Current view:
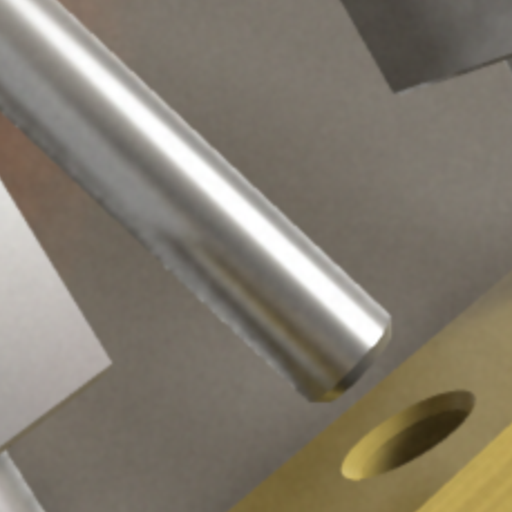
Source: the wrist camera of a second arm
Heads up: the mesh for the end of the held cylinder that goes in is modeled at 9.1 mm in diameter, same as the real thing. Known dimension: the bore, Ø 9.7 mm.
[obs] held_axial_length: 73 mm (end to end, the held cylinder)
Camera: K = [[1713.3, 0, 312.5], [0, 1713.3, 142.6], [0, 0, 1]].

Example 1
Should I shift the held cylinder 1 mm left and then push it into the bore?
No. That move goes the wrong way. Swing the held cylinder's rear end 16° right and 7° towards the camera, pivoting on its tip. Shift the held cylinder 1 mm right. Then push it straight in.
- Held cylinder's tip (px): [359, 368]
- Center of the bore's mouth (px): [408, 433]
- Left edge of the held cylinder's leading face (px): [328, 401]
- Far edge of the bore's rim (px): [398, 417]
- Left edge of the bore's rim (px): [354, 465]
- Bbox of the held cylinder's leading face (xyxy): [328, 335, 391, 401]
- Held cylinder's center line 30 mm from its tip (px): [75, 100]
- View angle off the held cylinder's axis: 82°
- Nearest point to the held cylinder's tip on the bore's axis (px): [367, 364]
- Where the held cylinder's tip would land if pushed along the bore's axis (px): [400, 437]
